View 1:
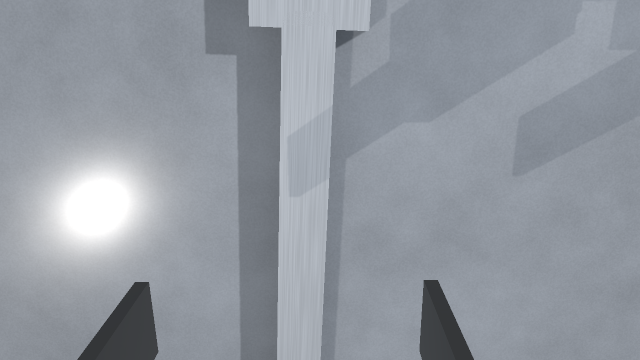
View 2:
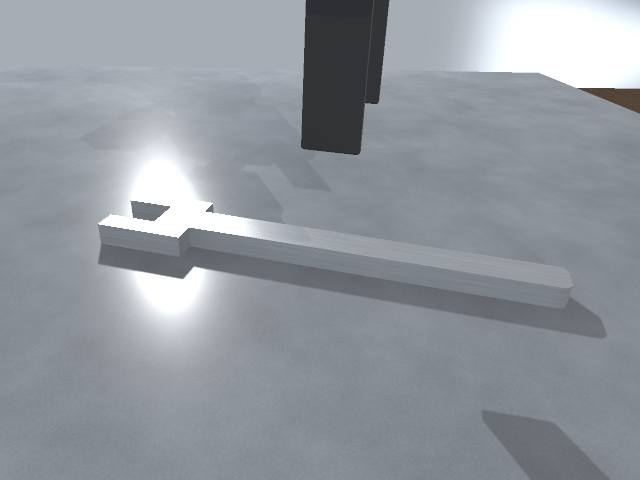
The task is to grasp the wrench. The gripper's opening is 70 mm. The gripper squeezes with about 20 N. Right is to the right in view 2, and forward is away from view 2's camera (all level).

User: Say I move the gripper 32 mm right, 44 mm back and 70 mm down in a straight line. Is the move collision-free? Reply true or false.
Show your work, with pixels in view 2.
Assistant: Path of the gripper's tip: (345, 123) to (414, 324)
Height above the table: 68 mm to -2 mm
After 74 mm, a finger hits the wrench at (427, 248).
Answer: false
